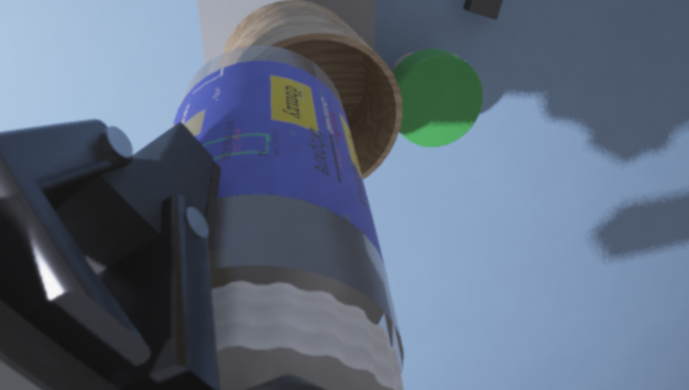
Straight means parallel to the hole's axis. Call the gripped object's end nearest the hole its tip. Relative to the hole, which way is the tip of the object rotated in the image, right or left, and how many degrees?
Right, 6 degrees
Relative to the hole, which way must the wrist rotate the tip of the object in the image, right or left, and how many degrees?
Left, 6 degrees
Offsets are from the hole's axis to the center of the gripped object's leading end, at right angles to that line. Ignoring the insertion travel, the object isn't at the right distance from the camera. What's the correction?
Move it farther from the camera.
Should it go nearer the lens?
No
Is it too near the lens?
Yes
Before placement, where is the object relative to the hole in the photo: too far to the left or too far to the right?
It's too far to the left.
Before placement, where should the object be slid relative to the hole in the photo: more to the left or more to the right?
It should be slid more to the right.
